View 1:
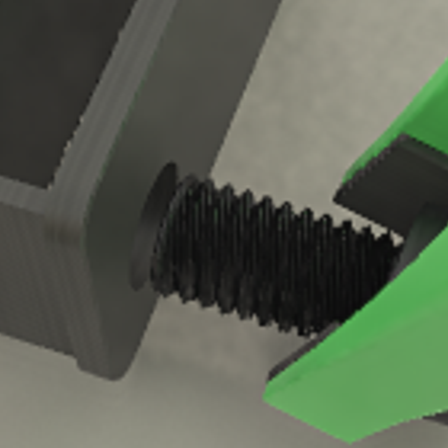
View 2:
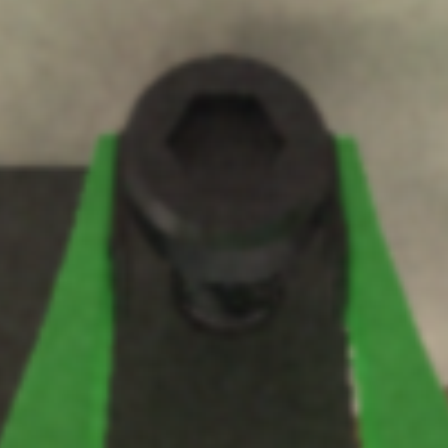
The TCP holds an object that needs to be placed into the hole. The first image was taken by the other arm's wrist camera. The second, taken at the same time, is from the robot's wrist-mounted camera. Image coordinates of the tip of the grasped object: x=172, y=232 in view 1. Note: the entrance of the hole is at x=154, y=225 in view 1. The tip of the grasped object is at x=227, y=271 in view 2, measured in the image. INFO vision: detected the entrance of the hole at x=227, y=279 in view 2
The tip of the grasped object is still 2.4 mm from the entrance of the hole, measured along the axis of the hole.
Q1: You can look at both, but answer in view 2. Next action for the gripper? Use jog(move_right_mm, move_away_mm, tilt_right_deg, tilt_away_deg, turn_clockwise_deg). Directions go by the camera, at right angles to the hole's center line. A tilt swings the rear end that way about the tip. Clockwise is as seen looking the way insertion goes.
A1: jog(-0.1, -0.2, 0, 0, 0)
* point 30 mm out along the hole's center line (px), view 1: x=386, y=295
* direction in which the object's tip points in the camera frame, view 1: [-0.94, -0.25, 0.24]
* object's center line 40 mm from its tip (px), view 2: x=225, y=143
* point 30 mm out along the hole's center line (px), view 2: x=225, y=189
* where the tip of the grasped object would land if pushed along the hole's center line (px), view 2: x=227, y=278
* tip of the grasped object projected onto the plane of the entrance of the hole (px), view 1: x=154, y=227
